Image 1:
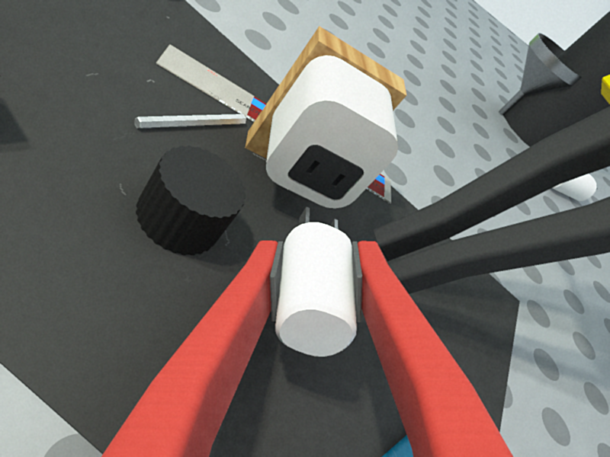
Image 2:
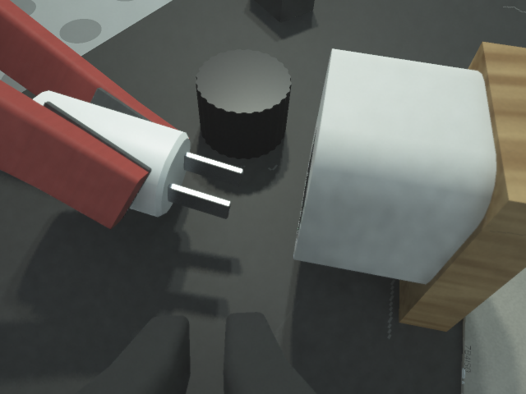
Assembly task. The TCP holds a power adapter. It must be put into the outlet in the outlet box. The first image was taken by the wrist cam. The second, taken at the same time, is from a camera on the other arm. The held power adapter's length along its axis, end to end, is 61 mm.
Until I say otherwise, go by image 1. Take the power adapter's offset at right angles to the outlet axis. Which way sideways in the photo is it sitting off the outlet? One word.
left
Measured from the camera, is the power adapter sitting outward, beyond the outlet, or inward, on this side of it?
Outward
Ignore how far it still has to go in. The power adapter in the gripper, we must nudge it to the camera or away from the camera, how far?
To the camera, 7 mm.
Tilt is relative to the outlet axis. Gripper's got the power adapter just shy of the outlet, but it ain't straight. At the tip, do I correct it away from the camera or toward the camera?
Toward
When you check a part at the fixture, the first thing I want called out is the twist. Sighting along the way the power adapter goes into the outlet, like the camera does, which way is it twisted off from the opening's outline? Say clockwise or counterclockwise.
counterclockwise
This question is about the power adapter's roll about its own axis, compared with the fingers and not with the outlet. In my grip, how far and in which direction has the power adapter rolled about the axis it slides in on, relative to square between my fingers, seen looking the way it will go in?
28° clockwise
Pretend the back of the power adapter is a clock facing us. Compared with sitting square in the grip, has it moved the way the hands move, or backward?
It has moved the way the hands move, 28°.
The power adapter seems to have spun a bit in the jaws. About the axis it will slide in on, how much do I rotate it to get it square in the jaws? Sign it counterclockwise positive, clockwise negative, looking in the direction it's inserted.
28°
